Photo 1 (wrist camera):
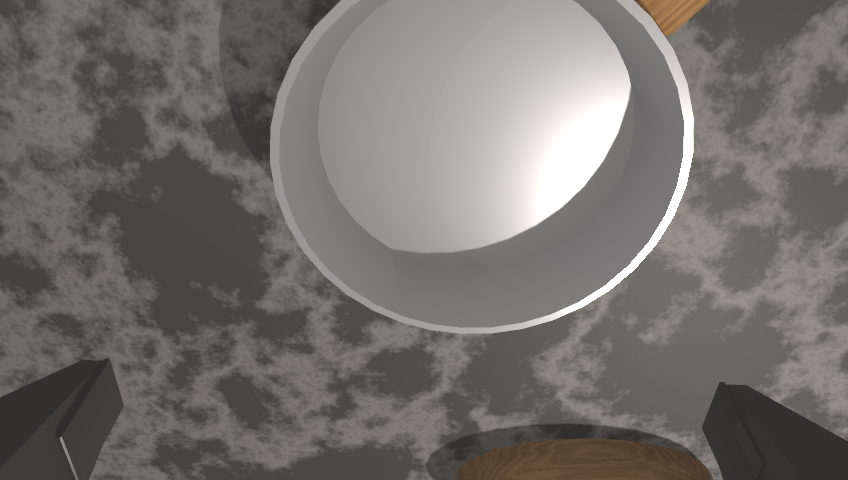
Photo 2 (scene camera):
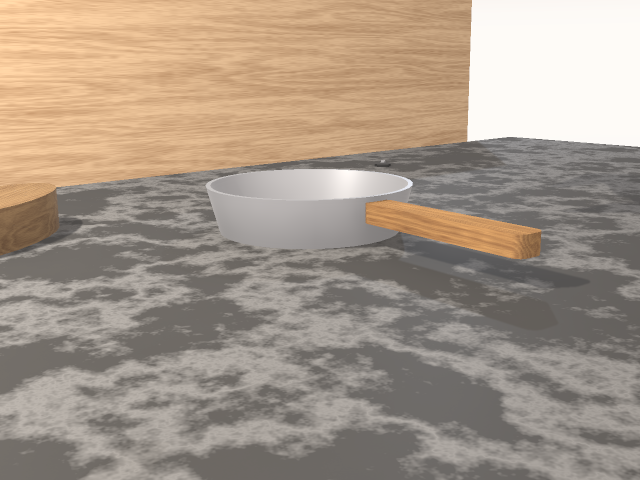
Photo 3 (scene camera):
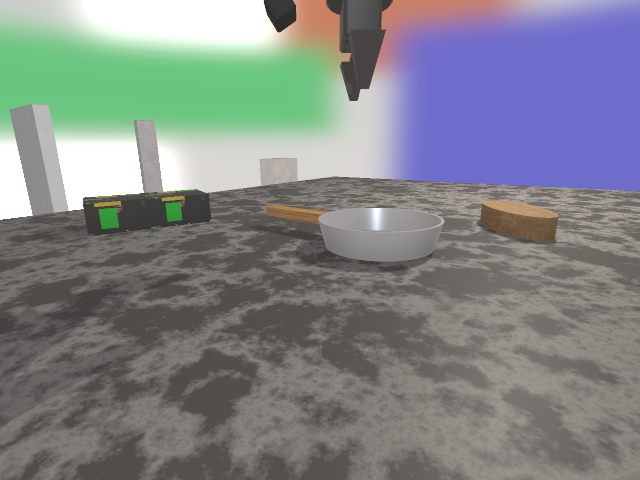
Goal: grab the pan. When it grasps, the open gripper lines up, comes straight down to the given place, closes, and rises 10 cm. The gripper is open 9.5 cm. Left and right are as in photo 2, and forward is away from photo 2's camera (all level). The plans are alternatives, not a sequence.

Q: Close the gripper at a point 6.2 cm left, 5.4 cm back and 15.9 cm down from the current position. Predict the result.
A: It swings in the fingers, since they grip too far from its center of mass.

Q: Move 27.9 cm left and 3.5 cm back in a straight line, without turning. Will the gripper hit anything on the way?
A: No

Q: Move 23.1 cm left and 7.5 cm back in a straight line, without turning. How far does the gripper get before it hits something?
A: All the way

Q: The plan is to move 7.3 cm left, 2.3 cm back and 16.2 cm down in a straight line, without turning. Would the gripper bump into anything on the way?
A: Yes.

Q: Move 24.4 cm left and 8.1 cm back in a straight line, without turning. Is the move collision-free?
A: Yes.
